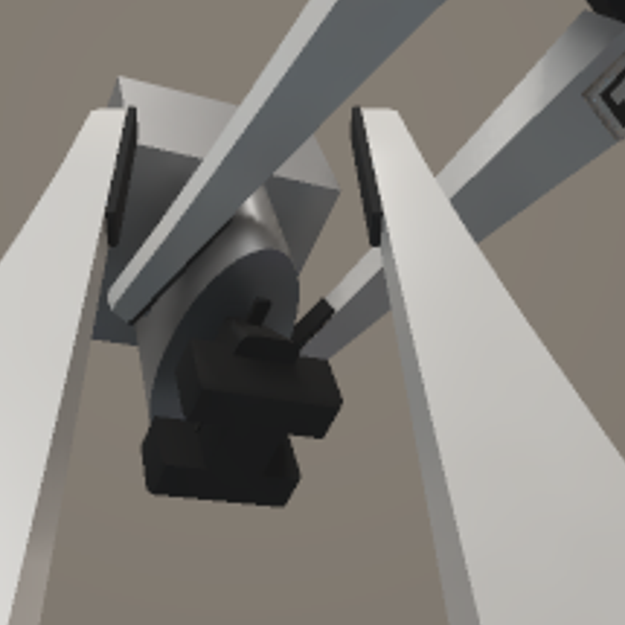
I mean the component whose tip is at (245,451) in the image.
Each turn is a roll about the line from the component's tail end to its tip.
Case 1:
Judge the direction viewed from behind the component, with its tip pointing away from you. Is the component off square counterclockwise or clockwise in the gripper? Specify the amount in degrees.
clockwise, 28°
